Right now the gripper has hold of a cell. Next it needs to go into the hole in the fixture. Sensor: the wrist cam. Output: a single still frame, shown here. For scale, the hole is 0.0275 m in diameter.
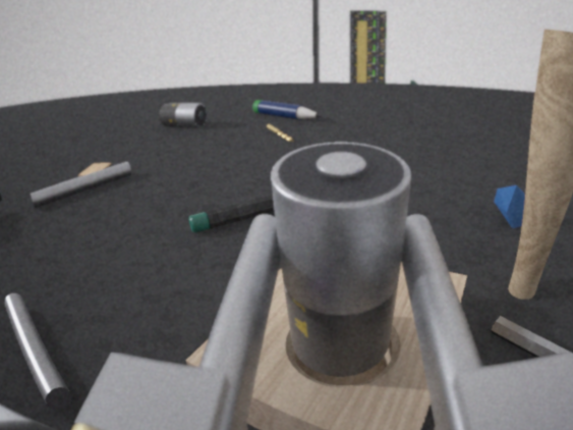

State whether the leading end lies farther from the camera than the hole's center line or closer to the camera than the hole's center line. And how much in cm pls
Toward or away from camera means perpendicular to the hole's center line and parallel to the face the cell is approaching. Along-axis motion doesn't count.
0.1 cm closer

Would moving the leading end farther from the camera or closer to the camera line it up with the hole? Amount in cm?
0.1 cm farther

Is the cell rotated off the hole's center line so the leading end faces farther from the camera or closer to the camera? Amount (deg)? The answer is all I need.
6° farther

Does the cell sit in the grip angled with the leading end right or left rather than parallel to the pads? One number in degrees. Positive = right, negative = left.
0
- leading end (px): x=340, y=336
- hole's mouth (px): x=342, y=342
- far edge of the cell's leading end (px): x=340, y=301
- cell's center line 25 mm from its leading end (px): x=340, y=269
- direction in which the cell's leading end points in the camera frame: [0.00, 0.89, 0.46]
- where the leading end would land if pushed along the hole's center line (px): x=340, y=345
